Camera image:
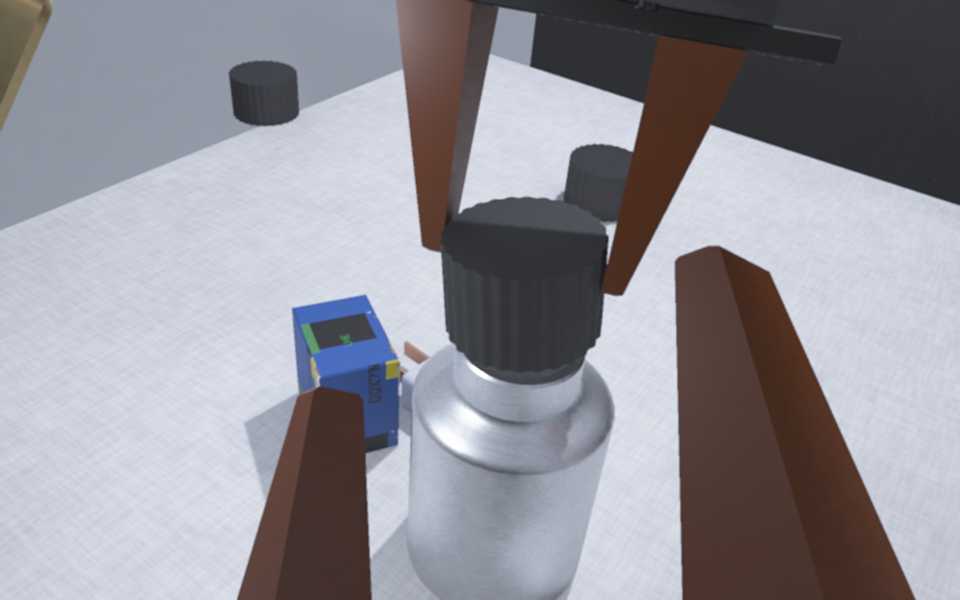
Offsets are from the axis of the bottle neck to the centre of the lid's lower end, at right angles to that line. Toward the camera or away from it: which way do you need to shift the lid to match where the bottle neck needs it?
Toward
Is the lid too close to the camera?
No.
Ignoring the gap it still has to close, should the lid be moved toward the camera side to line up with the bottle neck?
Yes
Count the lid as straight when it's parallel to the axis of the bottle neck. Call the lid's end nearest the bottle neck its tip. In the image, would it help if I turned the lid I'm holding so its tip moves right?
No
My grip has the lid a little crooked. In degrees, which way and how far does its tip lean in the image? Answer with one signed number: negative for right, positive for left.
-6°
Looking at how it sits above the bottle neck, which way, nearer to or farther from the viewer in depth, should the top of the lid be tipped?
Toward the viewer
